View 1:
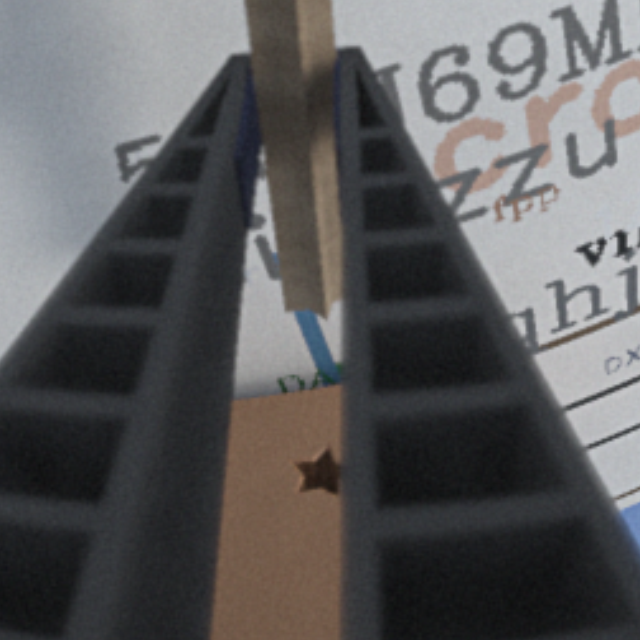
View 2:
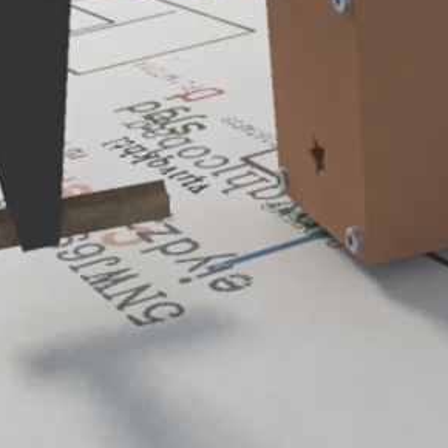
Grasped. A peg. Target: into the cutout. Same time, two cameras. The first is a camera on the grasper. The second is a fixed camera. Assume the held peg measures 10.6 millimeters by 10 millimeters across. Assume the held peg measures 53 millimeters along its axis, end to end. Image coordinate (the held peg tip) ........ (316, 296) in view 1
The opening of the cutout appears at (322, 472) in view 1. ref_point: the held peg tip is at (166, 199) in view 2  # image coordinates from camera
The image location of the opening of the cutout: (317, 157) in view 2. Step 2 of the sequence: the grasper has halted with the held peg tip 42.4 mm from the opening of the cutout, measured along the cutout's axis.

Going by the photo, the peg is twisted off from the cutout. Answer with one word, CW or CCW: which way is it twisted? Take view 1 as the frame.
CW

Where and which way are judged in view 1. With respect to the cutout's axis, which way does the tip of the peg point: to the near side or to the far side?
Far side

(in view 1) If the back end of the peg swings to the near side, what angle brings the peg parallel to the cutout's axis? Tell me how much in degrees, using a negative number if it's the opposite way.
-2

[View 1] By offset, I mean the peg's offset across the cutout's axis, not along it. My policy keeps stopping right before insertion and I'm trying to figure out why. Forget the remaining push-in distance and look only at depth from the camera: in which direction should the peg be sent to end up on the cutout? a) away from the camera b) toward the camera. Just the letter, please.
b

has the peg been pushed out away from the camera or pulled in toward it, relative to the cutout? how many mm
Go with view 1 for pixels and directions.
pushed out away from the camera, 4 mm

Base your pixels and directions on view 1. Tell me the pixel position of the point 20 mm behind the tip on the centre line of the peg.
(305, 196)

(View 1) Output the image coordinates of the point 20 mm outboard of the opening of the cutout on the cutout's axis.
(313, 407)

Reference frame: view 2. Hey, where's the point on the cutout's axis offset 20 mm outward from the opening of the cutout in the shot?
(247, 171)

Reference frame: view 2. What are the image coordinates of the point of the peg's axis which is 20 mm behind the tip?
(94, 212)

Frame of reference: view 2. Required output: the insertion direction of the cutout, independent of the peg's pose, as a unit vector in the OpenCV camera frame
[0.96, -0.21, 0.15]

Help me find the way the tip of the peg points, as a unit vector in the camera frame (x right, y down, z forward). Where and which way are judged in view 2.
[0.97, -0.19, 0.17]

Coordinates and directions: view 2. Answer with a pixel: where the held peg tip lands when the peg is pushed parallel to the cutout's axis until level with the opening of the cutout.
(314, 167)

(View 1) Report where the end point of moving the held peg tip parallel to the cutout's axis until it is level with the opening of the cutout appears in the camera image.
(333, 453)
